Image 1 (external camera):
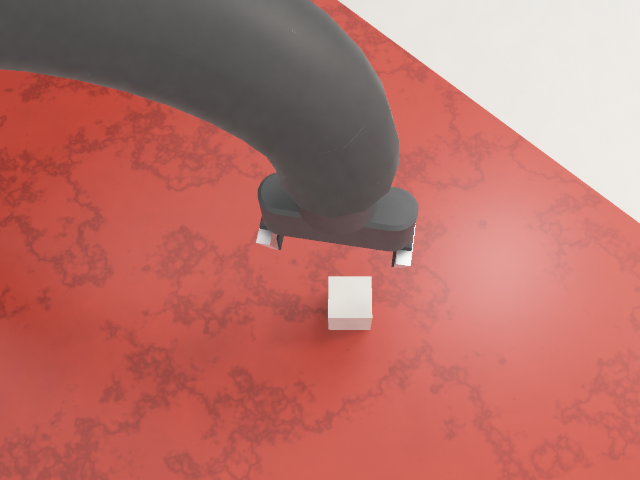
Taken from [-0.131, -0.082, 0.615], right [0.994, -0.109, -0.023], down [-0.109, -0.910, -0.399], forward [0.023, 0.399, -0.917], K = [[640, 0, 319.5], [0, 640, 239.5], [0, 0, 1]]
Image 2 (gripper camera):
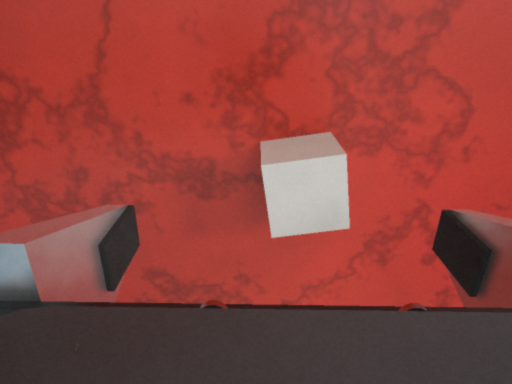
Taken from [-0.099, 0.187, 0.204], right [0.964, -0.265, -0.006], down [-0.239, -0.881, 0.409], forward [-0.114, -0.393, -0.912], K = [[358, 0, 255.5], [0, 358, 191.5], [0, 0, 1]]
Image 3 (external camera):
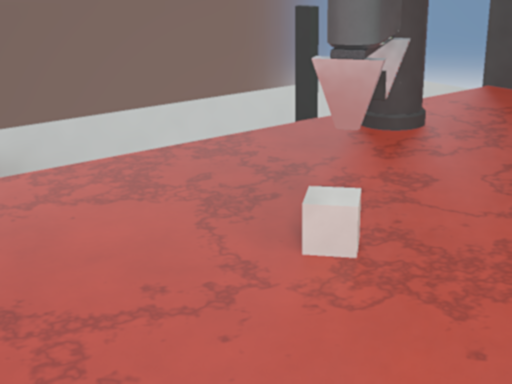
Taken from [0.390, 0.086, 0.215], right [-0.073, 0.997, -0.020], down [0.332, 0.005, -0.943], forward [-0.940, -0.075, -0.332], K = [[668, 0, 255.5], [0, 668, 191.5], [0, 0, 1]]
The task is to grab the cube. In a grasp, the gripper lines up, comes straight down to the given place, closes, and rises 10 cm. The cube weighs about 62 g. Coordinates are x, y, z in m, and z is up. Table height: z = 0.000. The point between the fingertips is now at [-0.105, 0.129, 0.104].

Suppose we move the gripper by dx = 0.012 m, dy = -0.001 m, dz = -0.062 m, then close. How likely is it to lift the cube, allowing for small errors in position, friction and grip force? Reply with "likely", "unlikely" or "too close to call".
too close to call
